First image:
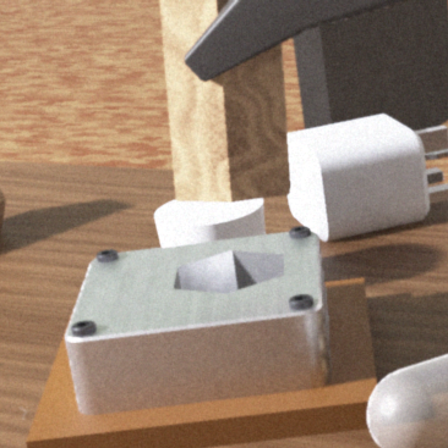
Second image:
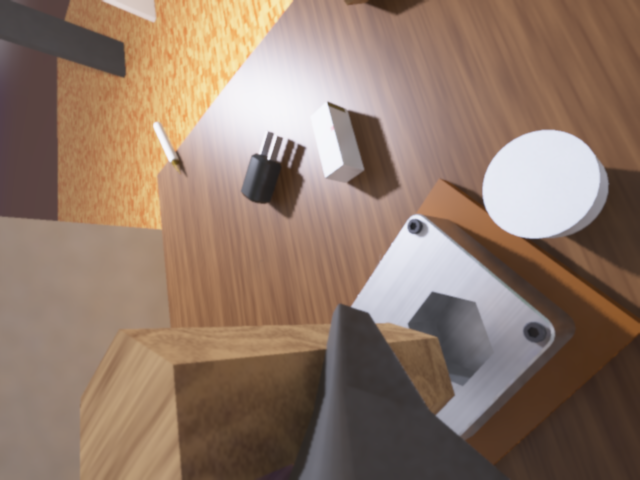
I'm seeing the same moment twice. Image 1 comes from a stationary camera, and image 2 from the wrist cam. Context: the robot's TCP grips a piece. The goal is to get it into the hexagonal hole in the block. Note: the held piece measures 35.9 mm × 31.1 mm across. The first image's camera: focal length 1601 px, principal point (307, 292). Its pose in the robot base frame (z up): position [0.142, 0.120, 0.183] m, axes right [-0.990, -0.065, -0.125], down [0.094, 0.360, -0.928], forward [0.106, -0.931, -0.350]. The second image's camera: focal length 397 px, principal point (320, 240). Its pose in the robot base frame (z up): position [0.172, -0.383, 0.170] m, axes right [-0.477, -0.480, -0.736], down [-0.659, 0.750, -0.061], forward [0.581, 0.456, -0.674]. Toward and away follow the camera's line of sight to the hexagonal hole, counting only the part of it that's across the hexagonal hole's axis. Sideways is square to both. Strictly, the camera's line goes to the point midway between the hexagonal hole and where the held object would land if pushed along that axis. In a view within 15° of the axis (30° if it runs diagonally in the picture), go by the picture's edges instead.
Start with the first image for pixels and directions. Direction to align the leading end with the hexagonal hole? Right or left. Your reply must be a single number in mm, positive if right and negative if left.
-4.7

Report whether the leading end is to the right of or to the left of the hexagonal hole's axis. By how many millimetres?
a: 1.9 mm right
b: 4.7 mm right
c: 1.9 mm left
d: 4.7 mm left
b

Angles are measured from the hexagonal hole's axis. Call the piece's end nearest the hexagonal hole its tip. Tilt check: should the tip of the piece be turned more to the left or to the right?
right

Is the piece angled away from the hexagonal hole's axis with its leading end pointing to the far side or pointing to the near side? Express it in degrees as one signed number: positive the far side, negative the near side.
-9

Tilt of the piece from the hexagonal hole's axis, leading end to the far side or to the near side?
near side

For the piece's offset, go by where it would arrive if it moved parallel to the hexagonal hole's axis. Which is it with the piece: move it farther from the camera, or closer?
Move it farther from the camera, 9.3 mm.

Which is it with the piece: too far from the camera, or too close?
Too close to the camera, 9.3 mm.
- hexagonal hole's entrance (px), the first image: (229, 271)
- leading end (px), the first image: (234, 193)
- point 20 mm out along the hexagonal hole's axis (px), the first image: (219, 205)
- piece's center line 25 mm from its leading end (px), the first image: (228, 103)
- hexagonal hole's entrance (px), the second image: (446, 336)
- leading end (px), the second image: (403, 374)
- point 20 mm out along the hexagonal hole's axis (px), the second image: (416, 342)
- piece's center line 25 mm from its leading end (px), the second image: (364, 384)
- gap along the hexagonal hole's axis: 25.6 mm
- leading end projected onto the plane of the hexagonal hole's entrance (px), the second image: (443, 363)
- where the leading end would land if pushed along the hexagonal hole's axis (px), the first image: (247, 279)

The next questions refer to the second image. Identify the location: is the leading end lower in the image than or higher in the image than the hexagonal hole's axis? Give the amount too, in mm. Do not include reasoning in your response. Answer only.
9.1 mm lower
